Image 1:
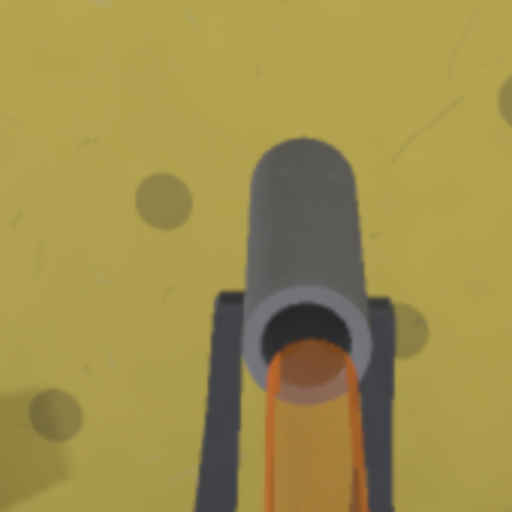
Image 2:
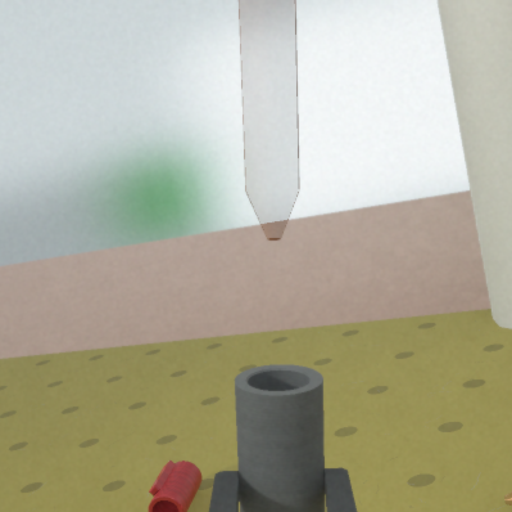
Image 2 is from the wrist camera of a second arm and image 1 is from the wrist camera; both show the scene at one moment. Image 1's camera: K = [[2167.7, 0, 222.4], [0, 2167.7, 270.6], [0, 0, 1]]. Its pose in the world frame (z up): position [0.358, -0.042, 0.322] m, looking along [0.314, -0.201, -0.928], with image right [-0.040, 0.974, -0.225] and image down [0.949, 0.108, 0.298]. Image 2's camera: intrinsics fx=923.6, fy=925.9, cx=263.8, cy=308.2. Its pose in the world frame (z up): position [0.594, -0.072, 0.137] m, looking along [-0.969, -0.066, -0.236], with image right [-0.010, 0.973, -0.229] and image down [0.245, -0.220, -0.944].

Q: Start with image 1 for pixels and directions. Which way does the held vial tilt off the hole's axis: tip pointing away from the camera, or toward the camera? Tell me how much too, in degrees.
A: 0°

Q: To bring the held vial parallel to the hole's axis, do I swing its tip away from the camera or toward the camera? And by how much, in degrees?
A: 0°

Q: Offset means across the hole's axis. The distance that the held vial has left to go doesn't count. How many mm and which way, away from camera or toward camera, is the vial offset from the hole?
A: 9 mm toward the camera.

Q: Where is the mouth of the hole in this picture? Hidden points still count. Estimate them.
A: x=306, y=346

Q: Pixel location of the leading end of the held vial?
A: x=311, y=350

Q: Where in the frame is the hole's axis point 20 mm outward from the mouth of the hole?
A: x=308, y=415

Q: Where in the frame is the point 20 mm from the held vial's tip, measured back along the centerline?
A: x=313, y=428

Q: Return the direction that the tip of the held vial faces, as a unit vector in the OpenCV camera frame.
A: [0.03, -0.34, 0.94]

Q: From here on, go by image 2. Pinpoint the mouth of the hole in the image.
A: x=278, y=379

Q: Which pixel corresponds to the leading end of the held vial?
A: x=274, y=239

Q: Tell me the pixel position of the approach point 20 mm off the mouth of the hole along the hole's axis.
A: x=275, y=264

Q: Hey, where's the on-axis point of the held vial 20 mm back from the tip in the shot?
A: x=270, y=120

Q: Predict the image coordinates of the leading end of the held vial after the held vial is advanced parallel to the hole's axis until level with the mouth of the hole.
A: x=277, y=362

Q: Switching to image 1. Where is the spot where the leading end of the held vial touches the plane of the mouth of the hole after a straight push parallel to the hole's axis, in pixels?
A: x=309, y=277
